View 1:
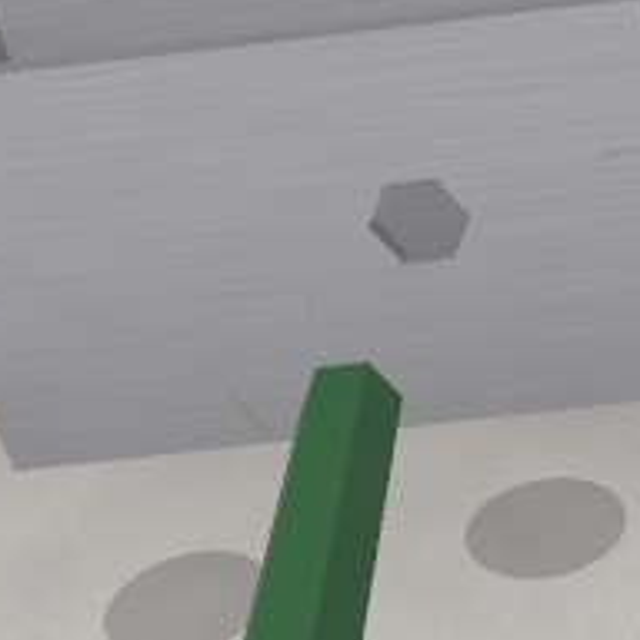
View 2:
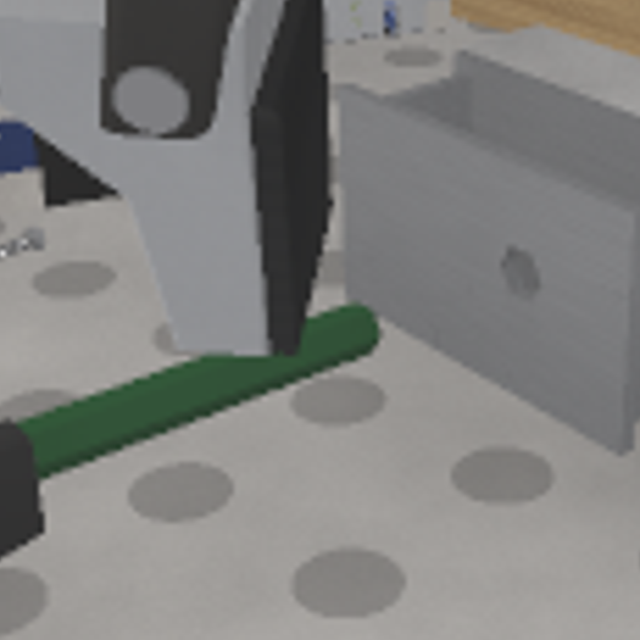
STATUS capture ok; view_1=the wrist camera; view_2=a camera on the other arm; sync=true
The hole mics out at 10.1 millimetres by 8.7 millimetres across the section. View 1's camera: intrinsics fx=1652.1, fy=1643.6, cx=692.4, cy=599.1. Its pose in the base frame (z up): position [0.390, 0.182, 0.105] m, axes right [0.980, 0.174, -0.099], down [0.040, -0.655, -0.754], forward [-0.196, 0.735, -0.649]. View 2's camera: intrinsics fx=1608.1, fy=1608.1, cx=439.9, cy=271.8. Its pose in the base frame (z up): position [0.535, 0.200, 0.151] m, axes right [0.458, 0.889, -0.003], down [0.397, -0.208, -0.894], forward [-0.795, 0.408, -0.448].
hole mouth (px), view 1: [419, 221]
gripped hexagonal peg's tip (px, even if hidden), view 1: [352, 399]
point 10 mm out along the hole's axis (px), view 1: [411, 272]
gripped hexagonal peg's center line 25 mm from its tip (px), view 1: [314, 582]
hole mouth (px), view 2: [520, 274]
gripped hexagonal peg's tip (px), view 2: [366, 326]
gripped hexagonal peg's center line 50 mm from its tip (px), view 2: [81, 432]
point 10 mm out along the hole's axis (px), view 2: [475, 292]
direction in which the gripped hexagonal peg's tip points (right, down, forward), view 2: [0.76, -0.27, 0.59]
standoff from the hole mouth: 29.4 mm
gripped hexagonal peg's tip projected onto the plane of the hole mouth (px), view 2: [505, 271]
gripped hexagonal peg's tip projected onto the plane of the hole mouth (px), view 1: [384, 234]

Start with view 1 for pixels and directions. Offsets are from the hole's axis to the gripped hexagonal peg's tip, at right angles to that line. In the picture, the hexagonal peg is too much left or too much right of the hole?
Too much left

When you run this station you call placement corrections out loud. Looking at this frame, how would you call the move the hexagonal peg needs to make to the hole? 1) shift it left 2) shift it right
2

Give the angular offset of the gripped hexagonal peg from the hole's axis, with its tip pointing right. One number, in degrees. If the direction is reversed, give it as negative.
0

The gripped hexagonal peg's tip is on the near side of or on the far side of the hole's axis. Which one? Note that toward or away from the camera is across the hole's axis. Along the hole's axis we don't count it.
far side

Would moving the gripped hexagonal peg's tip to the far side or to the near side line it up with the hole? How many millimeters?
near side, 2.2 mm

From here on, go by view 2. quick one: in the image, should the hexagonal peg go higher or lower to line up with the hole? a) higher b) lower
b

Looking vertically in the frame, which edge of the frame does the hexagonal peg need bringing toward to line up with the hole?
The bottom edge
